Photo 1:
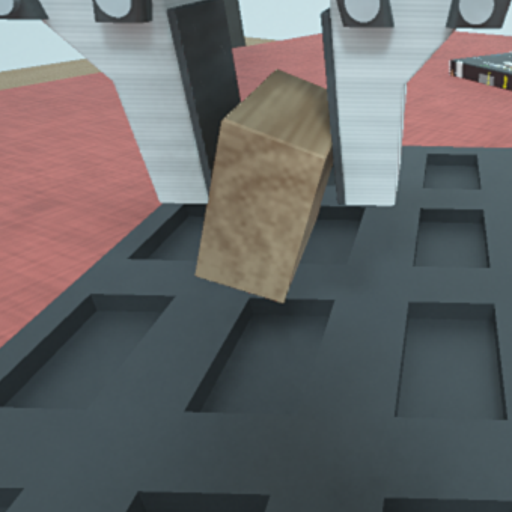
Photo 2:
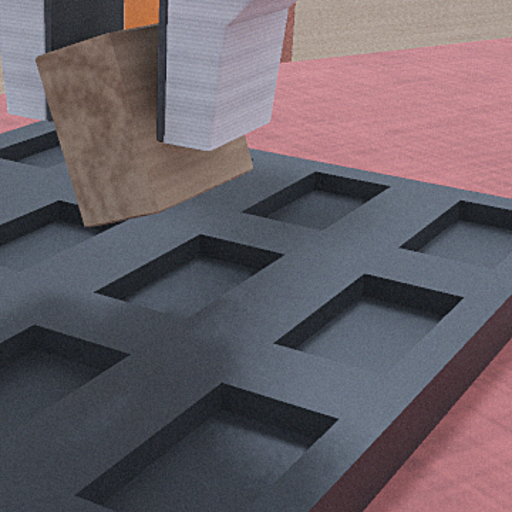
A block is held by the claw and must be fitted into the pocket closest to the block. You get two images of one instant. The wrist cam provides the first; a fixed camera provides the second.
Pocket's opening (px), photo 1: (269, 348)
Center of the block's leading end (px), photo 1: (263, 245)
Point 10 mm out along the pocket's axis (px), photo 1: (261, 304)
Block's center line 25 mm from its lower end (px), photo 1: (293, 123)
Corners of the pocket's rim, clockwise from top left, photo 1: (249, 297), (335, 299), (297, 414), (183, 411)
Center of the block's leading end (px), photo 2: (173, 197)
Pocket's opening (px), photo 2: (193, 272)
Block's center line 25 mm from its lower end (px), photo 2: (132, 51)
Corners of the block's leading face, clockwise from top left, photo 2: (85, 228), (185, 185), (254, 169), (159, 213)
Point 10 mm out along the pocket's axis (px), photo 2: (195, 220)
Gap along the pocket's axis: 17.2 mm
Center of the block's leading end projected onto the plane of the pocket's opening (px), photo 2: (171, 291)
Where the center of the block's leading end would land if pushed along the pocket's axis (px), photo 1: (276, 319)
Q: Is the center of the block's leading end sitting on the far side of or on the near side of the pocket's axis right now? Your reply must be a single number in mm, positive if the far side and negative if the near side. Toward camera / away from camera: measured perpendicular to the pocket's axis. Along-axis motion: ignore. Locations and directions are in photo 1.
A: 9.7
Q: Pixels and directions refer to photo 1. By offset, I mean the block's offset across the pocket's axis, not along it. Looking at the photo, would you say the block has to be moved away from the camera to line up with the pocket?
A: No
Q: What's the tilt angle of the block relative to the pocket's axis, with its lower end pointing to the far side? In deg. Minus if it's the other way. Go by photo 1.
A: 9.0
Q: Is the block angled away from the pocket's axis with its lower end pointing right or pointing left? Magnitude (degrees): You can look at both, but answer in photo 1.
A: Left, 19.2°
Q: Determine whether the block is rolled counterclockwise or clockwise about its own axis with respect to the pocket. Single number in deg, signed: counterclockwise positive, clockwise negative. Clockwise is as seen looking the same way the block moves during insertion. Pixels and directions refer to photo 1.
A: 1.9
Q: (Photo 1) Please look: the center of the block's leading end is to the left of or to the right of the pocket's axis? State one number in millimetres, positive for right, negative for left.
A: 2.3
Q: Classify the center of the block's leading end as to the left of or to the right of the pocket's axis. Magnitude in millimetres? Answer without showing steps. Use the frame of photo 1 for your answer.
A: Right, 2.3 mm
